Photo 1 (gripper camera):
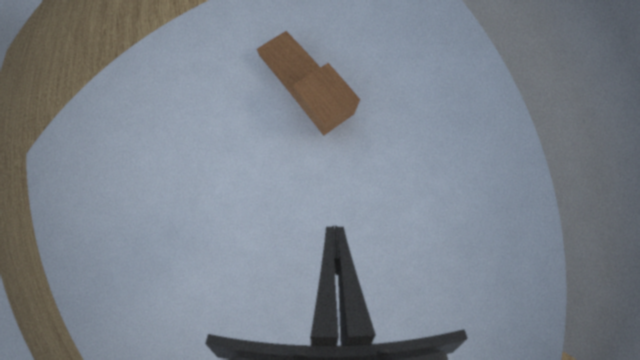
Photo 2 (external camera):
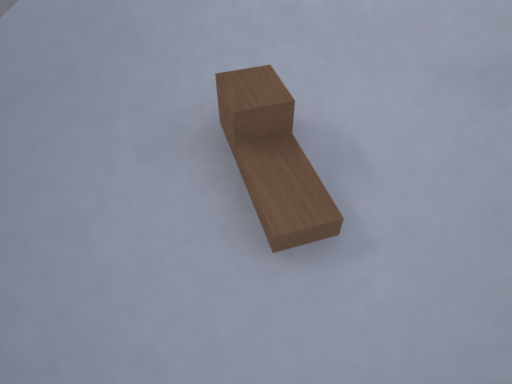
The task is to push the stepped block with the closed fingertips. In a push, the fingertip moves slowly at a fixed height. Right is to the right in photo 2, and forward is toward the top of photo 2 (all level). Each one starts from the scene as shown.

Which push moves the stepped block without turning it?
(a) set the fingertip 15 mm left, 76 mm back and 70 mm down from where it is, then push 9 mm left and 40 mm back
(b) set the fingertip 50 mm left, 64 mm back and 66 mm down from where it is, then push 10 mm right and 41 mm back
(b)

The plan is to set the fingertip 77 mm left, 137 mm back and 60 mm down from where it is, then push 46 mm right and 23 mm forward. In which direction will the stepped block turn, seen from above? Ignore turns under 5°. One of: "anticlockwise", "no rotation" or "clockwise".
clockwise

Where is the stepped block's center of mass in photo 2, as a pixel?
[263, 138]

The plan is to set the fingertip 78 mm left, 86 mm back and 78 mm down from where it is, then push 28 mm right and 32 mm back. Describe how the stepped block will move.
It slides along with almost no turn.

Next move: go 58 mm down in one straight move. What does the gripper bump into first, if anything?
Nothing

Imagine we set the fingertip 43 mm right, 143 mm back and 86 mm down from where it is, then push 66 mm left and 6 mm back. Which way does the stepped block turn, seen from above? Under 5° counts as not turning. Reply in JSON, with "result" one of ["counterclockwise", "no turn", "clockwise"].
{"result": "clockwise"}

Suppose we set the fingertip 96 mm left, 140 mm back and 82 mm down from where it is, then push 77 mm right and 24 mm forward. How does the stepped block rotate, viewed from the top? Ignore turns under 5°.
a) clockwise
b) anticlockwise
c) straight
a

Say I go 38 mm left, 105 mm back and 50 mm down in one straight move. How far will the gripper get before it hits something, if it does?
About 109 mm
